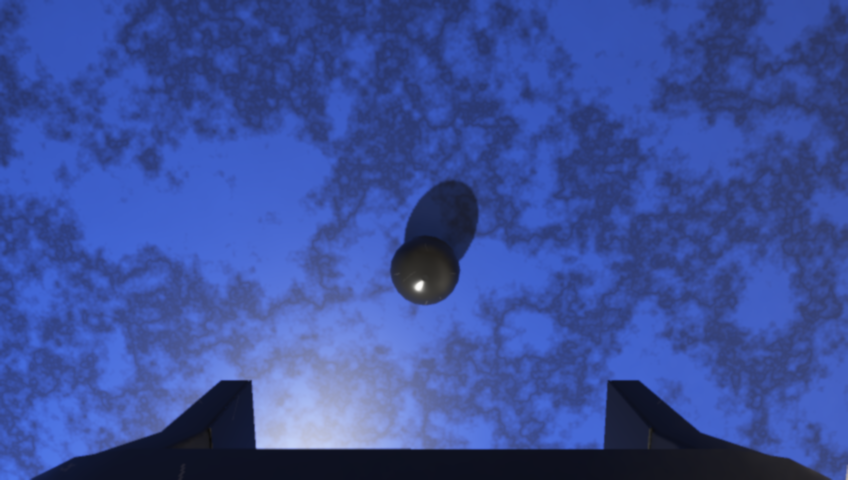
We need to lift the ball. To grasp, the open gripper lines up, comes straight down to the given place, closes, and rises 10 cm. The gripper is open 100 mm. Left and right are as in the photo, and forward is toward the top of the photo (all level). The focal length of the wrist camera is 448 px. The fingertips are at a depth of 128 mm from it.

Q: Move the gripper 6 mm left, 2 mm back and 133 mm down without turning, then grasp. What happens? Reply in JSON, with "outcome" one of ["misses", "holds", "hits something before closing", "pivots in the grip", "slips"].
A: {"outcome": "holds"}

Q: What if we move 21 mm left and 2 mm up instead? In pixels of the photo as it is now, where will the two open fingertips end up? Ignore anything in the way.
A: (175, 420) and (531, 421)

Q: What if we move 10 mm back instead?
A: (256, 449) and (603, 449)

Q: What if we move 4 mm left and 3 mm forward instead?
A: (240, 407) and (591, 407)
